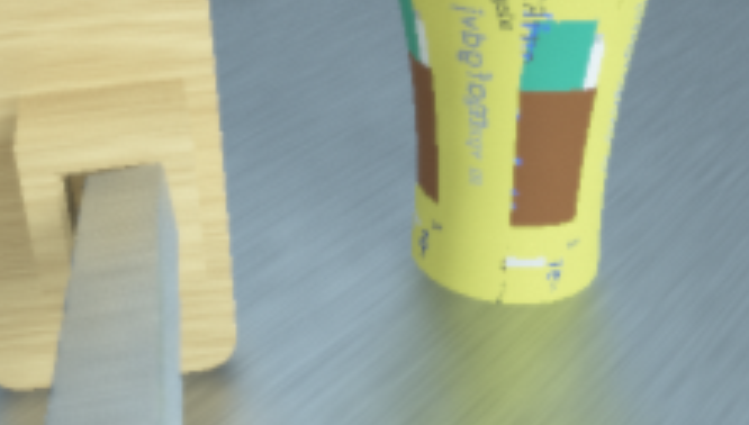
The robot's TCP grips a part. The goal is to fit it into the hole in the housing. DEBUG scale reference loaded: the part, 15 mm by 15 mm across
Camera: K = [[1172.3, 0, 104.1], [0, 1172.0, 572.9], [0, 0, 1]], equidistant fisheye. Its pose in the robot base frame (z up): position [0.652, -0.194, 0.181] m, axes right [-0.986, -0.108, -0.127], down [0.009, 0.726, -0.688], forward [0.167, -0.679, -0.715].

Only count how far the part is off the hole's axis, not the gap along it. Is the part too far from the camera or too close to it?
Too close to the camera, by 2 mm.

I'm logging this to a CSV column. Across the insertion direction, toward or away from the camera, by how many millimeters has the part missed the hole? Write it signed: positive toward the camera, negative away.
2

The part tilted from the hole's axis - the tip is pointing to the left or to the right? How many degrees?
3.0 deg right

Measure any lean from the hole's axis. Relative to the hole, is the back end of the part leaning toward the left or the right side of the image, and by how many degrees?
Toward the left side, 3.0 degrees

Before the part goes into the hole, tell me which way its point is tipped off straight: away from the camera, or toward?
Away

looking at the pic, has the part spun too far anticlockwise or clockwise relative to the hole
anticlockwise

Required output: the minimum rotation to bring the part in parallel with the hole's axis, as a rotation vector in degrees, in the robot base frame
[-6, -1, 3]

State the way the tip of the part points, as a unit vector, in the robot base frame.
[0.08, -0.99, -0.10]

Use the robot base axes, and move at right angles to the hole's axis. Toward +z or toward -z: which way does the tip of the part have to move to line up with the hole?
-z

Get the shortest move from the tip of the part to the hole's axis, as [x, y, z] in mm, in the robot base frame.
[3.6, 0.4, -2.0]

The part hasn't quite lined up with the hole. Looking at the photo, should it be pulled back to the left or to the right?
It should be pulled back to the left.
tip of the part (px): (131, 205)
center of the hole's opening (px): (113, 214)
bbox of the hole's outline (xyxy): [62, 169, 162, 257]
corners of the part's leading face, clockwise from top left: (83, 176), (162, 161), (179, 233), (101, 248)
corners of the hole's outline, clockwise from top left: (62, 180), (153, 169), (162, 247), (75, 257)
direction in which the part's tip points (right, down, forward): [0.04, -0.65, 0.76]
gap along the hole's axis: 1 mm
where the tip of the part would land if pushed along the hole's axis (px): (131, 202)
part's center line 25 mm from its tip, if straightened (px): (136, 274)
